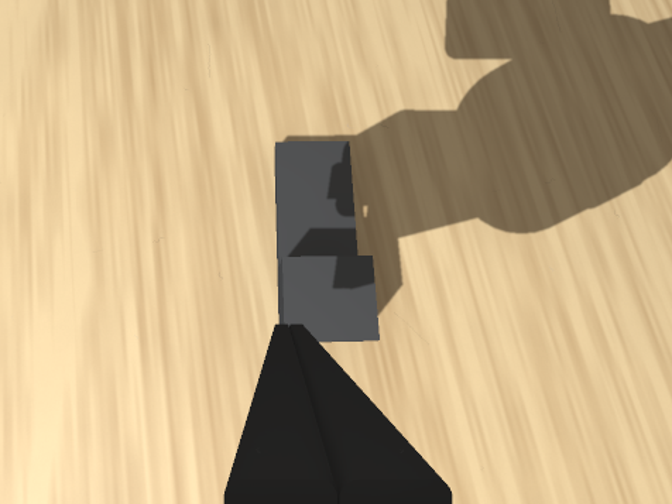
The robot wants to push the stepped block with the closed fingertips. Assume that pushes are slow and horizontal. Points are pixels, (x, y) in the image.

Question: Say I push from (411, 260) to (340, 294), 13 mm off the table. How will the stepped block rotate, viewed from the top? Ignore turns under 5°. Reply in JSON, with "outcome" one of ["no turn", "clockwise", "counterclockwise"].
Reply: {"outcome": "clockwise"}
